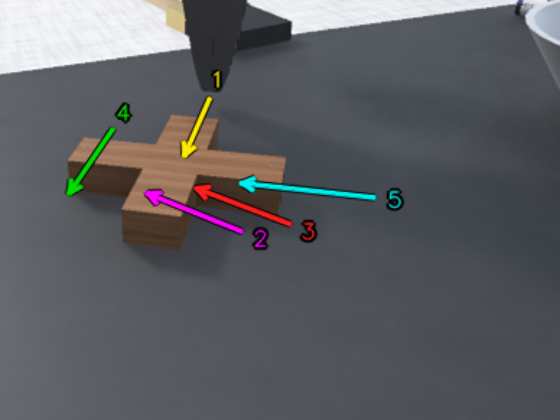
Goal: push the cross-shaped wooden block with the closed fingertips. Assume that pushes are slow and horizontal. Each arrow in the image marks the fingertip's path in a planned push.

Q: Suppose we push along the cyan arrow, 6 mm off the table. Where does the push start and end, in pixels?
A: From (374, 197) to (241, 183)

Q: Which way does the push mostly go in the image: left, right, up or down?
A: left

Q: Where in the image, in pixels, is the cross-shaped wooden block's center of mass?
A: (175, 174)

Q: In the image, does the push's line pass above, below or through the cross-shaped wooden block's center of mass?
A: Through it

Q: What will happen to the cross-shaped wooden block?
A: It slides along with almost no turn.
